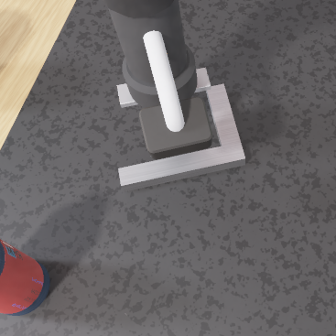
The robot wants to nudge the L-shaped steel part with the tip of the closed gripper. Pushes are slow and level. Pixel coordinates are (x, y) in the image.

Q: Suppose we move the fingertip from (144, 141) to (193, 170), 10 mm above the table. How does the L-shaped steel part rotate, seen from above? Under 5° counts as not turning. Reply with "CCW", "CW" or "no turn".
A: CCW

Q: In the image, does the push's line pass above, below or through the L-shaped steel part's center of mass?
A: Below it

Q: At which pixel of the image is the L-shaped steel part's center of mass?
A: (198, 147)
